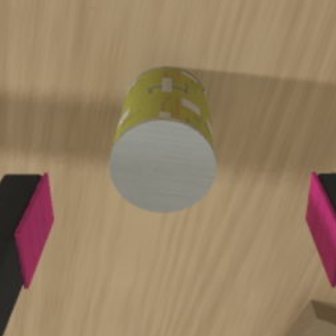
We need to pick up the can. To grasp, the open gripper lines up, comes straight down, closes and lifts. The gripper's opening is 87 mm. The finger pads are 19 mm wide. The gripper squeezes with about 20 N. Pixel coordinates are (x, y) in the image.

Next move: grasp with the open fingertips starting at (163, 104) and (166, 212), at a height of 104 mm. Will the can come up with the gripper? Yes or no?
Yes
